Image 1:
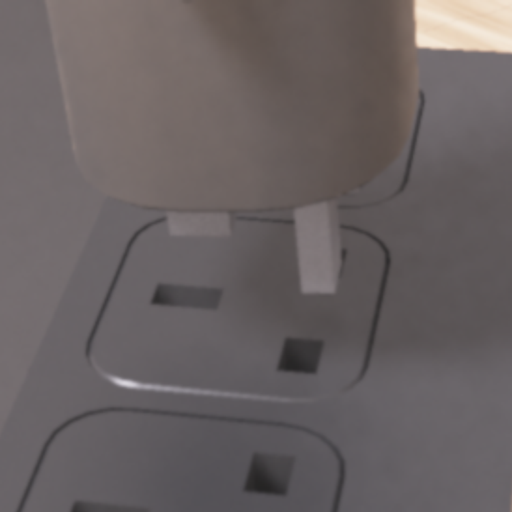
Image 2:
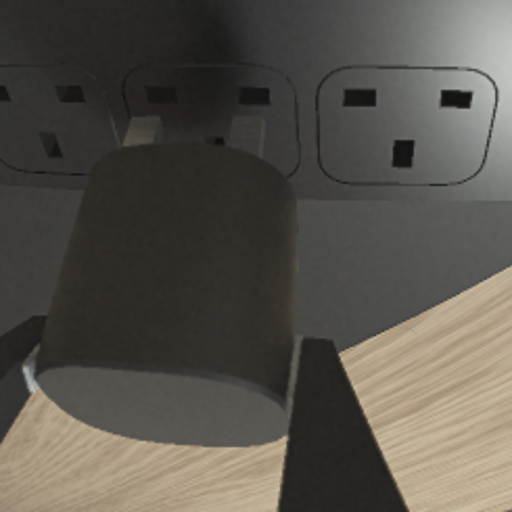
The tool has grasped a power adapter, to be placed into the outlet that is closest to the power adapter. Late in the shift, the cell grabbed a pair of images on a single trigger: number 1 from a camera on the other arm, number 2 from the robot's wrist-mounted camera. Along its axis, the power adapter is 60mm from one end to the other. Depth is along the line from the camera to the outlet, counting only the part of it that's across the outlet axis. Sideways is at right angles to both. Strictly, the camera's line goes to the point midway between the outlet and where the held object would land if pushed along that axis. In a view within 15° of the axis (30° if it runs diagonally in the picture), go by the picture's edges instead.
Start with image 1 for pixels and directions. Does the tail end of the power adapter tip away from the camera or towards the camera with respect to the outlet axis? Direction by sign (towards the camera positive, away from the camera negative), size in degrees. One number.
1.3

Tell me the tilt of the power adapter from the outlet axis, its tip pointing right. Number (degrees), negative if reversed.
5.2

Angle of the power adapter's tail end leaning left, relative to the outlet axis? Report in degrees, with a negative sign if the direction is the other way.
5.2

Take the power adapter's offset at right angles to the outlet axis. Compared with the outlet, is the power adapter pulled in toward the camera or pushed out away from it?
Pulled in

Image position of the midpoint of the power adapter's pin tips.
[260, 230]

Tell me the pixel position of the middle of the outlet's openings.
[242, 301]

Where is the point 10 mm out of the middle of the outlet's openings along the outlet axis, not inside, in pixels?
[241, 236]

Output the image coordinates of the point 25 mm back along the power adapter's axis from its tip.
[241, 53]

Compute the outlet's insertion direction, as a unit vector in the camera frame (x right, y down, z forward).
[0.04, 0.76, 0.65]

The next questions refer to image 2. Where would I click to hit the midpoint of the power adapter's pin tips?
[204, 152]

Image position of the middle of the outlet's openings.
[211, 127]

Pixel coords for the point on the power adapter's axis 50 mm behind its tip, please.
[171, 363]

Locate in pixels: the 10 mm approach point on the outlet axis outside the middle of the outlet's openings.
[203, 155]

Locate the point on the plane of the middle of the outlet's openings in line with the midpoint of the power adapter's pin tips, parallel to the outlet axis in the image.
[214, 118]

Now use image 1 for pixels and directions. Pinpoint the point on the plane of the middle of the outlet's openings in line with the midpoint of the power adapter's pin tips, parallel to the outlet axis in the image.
[261, 306]
